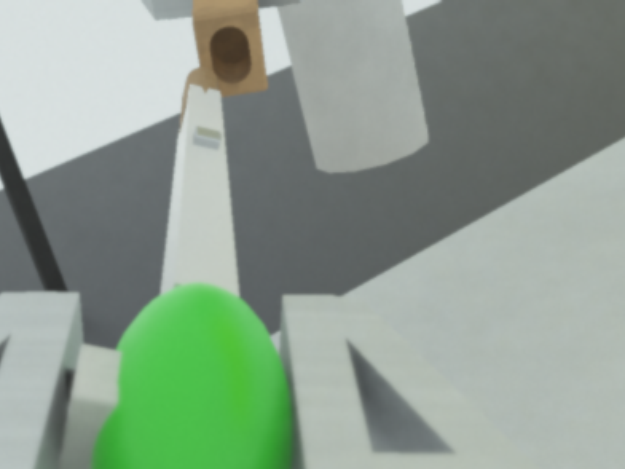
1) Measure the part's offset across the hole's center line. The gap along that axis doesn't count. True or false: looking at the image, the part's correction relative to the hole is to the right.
True

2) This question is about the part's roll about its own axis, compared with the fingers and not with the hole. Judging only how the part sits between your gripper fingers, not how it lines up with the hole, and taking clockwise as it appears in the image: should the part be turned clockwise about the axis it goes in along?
No

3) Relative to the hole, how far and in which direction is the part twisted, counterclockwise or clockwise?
It's twisted 23° clockwise.

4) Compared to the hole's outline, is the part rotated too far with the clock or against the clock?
with

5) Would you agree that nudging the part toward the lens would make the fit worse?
No
